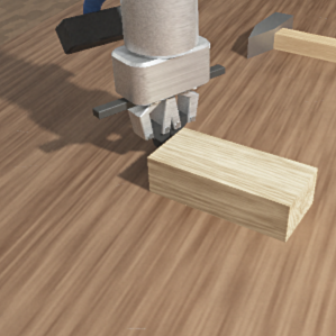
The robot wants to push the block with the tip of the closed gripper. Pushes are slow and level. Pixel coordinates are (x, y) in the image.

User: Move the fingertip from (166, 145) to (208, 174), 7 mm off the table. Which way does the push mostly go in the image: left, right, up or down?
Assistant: right

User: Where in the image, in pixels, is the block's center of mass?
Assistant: (230, 180)

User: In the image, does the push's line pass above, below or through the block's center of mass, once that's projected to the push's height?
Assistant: Through it

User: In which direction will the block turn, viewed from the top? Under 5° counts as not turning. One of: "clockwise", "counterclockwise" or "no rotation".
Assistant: no rotation
